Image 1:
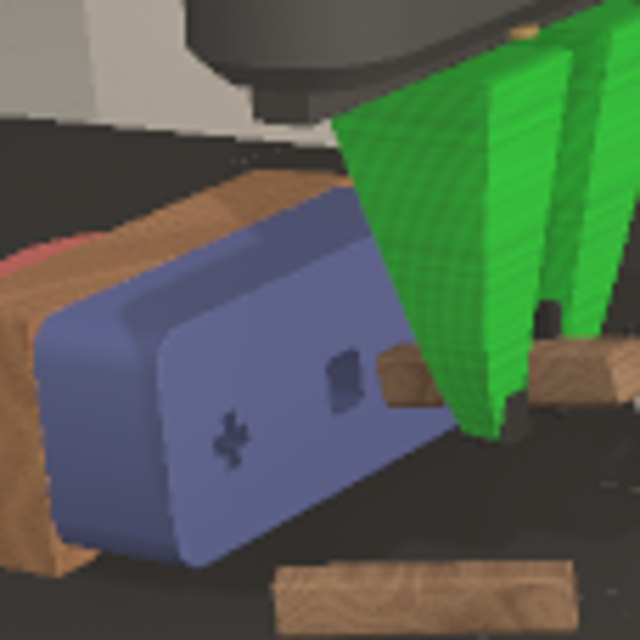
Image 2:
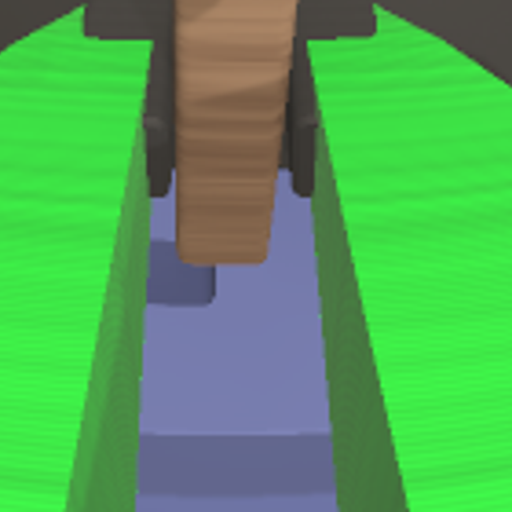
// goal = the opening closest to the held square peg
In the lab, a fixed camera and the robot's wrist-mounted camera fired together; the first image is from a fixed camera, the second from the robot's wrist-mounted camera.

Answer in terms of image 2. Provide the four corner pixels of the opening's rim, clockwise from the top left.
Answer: (128, 239), (215, 241), (215, 307), (121, 304)

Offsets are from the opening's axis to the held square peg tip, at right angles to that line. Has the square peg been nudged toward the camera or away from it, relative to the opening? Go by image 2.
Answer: Toward it

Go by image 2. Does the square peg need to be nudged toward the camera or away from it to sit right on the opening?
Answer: Away from it

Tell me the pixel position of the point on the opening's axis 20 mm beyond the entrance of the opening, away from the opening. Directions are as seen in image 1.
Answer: (445, 394)

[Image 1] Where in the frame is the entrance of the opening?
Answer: (345, 381)

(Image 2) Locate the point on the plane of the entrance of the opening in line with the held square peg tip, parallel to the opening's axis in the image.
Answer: (222, 303)

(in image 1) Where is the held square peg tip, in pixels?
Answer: (393, 374)

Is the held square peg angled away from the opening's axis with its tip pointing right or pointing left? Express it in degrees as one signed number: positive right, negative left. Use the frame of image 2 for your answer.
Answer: -1

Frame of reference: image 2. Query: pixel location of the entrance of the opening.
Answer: (170, 272)

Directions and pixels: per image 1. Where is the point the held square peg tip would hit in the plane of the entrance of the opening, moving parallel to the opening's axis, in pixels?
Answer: (322, 366)

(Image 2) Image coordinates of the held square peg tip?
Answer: (222, 230)

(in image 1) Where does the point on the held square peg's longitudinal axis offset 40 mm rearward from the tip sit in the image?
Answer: (598, 370)

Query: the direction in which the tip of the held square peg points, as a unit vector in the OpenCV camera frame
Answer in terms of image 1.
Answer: [-0.65, 0.13, 0.75]

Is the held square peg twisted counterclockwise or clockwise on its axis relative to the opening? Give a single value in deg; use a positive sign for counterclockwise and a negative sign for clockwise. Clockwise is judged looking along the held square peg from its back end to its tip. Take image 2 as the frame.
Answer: 0

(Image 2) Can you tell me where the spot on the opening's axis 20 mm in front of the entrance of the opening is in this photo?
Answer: (163, 163)

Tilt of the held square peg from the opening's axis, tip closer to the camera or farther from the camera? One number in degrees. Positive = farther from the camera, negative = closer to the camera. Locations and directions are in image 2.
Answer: +8

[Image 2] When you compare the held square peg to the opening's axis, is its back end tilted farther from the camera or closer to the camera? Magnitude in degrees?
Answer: closer, 8°

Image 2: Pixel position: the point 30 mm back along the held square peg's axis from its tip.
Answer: (231, 42)

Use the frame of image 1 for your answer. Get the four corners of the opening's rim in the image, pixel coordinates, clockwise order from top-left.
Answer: (325, 361), (358, 344), (364, 402), (331, 419)

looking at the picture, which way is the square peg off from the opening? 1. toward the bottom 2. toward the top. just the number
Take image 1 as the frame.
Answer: 2
